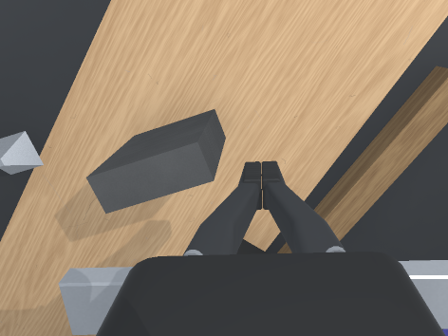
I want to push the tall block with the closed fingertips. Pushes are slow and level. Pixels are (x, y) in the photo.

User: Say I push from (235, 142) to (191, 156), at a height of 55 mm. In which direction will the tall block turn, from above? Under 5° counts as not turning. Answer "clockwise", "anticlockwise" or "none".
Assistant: none
